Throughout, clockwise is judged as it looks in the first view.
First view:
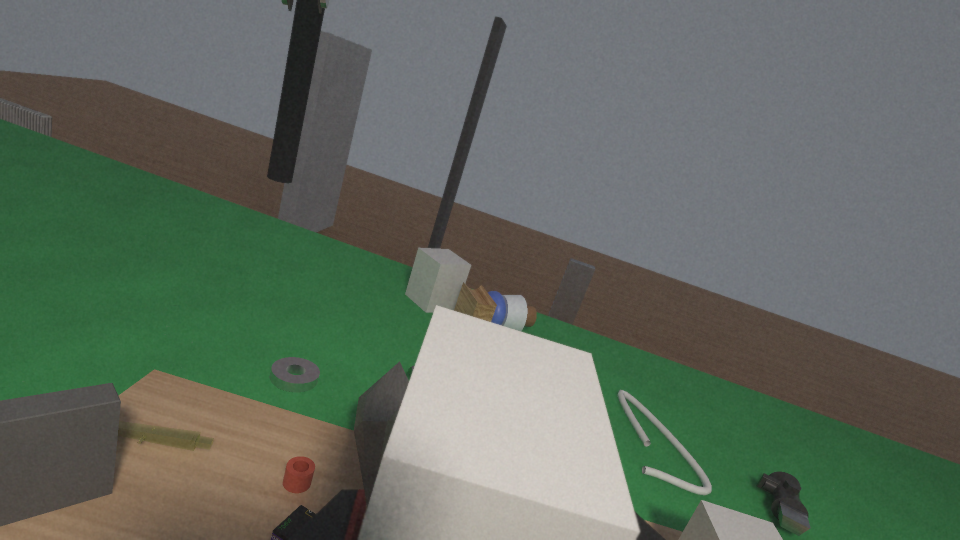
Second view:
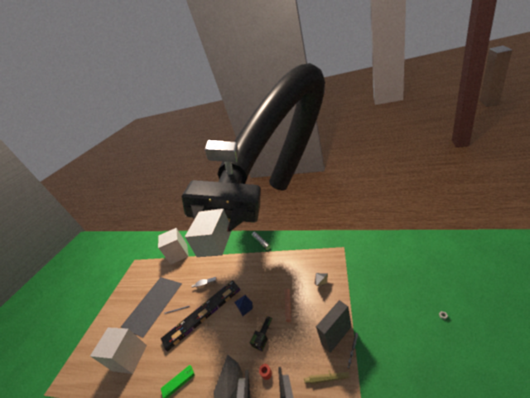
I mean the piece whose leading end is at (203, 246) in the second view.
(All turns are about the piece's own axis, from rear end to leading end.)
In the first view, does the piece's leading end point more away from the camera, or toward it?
Away
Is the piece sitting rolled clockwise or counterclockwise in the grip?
Clockwise
